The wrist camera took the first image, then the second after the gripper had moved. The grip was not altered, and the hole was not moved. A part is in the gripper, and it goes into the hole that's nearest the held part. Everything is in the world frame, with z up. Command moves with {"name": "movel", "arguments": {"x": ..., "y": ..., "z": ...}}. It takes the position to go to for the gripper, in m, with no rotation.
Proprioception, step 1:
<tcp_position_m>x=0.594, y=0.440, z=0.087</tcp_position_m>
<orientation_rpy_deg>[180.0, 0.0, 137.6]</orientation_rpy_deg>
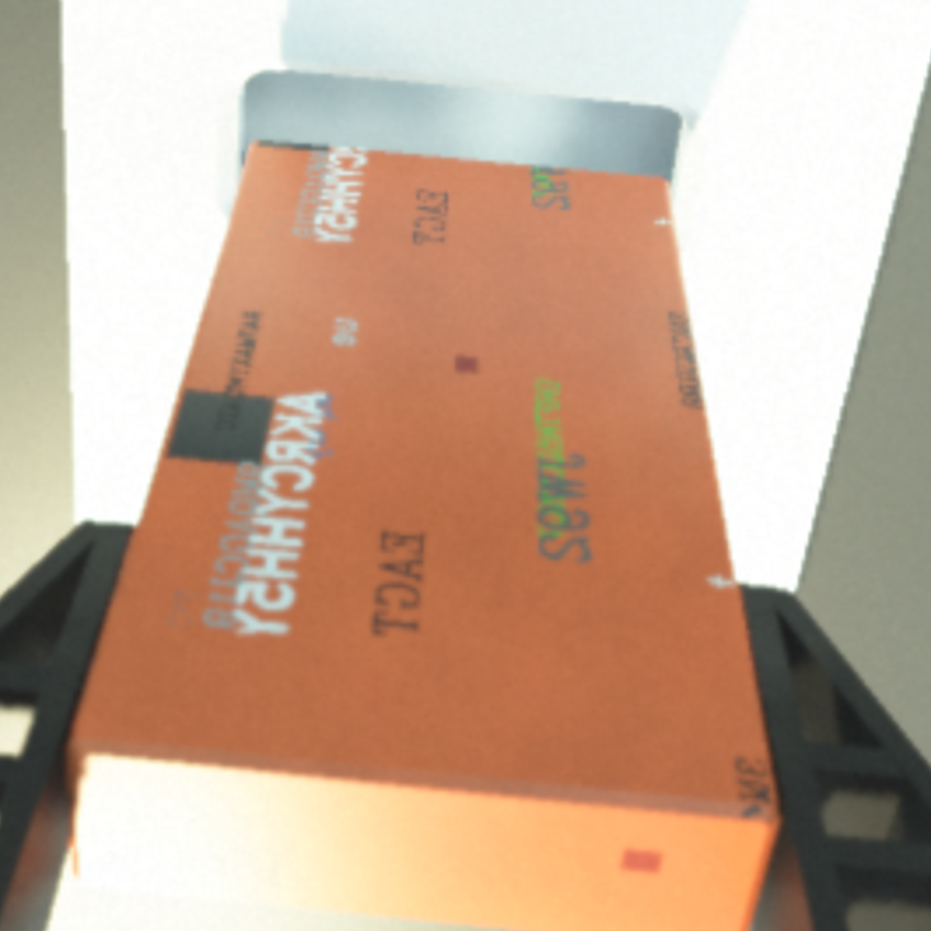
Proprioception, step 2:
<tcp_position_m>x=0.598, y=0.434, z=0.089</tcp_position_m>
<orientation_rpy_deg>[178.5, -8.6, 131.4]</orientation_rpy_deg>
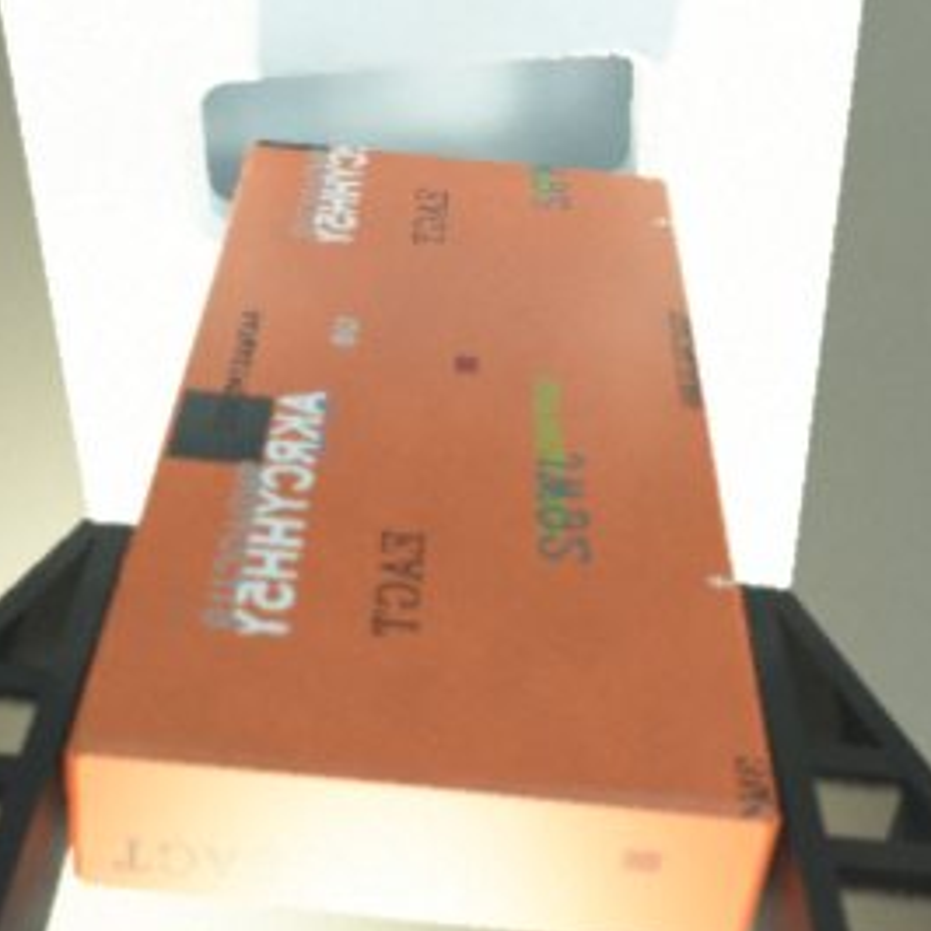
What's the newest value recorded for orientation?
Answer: [178.5, -8.6, 131.4]

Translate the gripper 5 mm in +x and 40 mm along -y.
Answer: {"name": "movel", "arguments": {"x": 0.603, "y": 0.394, "z": 0.089}}
